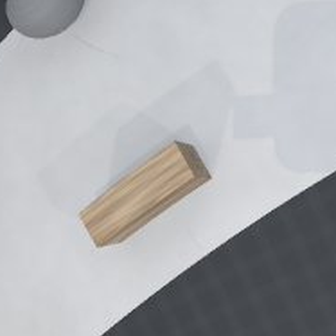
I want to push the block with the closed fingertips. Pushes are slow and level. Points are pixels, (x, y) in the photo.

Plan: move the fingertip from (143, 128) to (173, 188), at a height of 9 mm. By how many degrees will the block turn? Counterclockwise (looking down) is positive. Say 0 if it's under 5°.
-41
